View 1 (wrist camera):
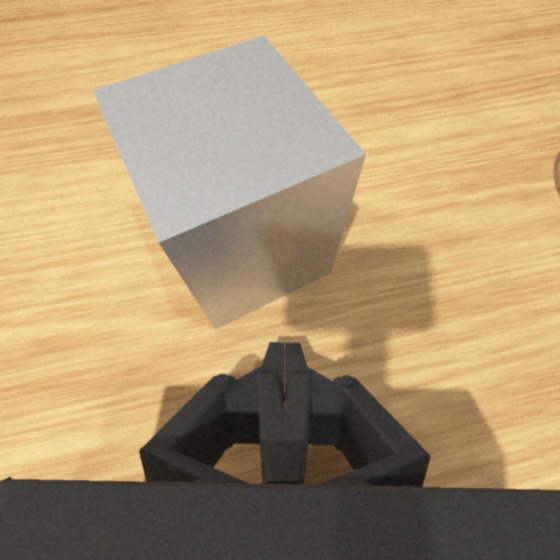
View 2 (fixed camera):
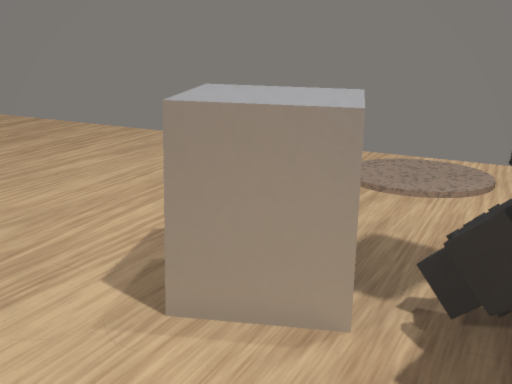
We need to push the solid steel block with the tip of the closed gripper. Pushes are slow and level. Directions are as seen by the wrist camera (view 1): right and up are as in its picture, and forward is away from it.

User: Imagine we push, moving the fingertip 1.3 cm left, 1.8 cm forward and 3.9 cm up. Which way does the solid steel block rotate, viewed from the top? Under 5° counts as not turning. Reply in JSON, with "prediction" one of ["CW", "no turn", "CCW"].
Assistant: {"prediction": "no turn"}

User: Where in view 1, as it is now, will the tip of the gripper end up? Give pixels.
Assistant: (255, 271)

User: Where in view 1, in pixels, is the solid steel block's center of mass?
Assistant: (236, 200)

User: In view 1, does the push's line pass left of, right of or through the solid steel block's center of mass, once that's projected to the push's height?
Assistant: Through it

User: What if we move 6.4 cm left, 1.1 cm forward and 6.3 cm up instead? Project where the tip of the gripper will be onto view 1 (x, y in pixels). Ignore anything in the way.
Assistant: (140, 215)
